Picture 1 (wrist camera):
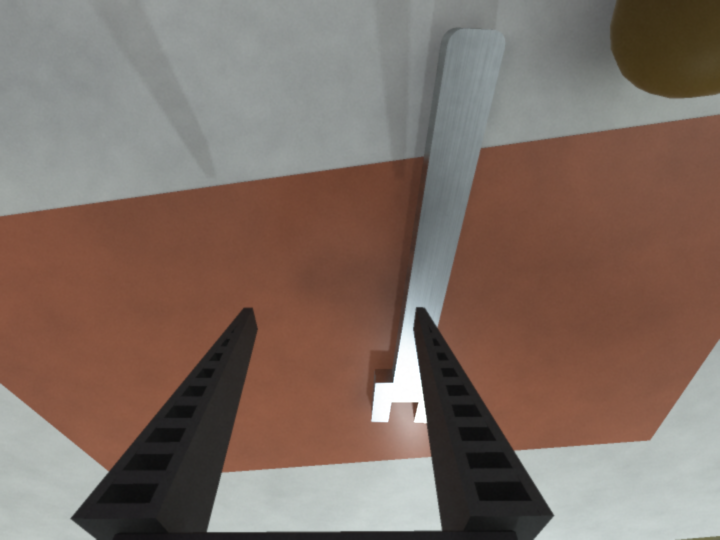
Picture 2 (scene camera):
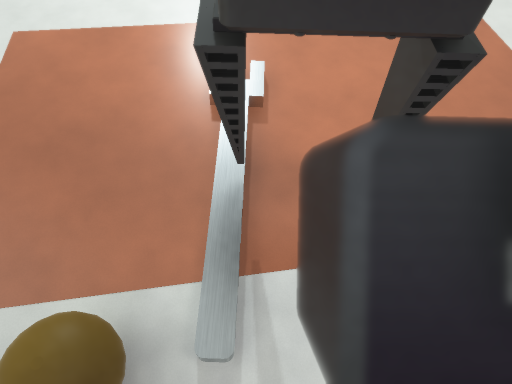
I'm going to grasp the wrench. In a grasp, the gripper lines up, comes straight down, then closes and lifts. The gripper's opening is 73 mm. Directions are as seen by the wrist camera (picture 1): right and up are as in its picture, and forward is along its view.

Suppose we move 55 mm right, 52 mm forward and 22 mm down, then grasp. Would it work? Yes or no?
Yes
